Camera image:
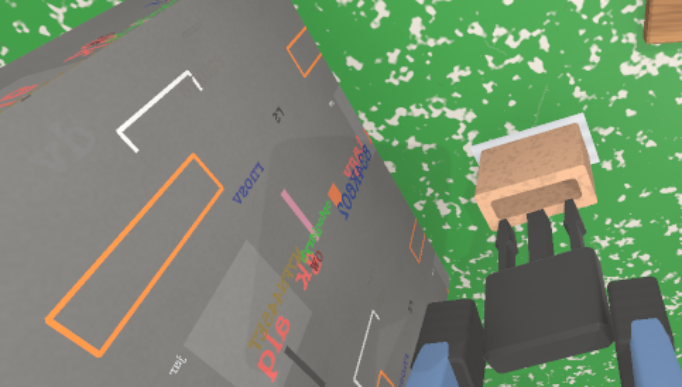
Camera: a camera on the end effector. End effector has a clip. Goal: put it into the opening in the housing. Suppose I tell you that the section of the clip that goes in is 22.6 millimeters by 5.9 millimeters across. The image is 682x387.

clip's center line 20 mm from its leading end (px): (543, 282)
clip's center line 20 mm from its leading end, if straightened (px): (540, 276)
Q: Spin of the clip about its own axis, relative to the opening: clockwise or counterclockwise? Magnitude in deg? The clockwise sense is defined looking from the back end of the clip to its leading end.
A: 2° counterclockwise
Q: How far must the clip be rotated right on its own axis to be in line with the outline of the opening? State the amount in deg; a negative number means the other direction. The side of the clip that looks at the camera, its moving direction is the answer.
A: 2
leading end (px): (539, 216)
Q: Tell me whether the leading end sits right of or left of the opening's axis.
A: right
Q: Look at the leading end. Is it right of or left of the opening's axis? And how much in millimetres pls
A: 0.6 mm right
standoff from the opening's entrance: 2.5 mm
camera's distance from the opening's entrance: 12.7 cm
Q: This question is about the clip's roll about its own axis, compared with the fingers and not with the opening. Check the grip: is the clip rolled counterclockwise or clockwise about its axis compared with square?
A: counterclockwise
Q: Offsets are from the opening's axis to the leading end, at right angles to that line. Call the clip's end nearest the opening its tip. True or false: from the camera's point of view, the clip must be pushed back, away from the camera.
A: False
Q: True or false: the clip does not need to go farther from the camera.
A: True
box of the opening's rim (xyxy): [489, 177, 583, 220]
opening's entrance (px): (536, 199)
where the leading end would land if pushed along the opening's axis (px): (538, 210)
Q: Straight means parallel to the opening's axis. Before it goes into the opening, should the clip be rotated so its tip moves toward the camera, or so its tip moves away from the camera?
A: It should be rotated so its tip moves away from the camera.
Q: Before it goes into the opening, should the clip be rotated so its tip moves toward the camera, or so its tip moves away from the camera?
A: It should be rotated so its tip moves away from the camera.
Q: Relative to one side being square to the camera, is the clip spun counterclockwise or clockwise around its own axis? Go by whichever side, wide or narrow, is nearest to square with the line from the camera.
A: counterclockwise
